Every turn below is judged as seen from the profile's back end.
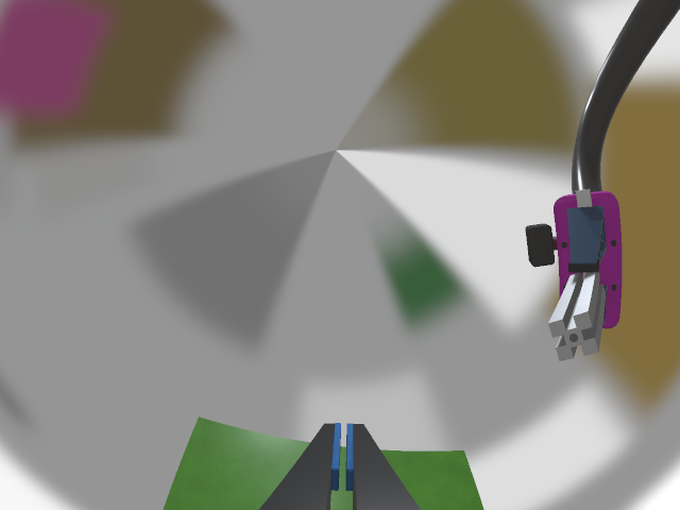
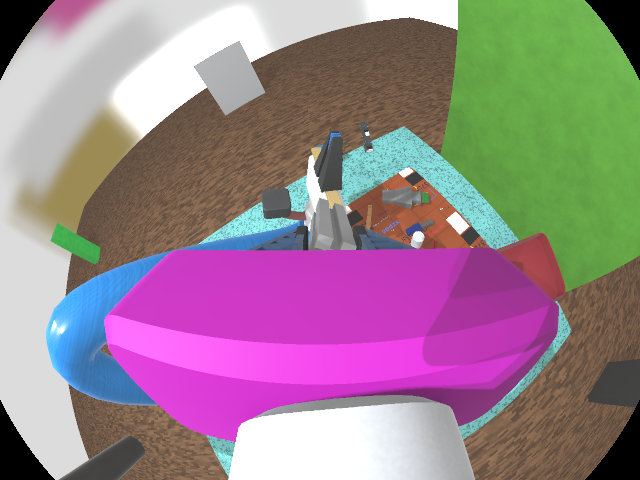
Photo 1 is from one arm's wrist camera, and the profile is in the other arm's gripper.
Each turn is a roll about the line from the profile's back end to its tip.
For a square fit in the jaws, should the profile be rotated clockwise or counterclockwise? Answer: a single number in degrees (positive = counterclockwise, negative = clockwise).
19.8
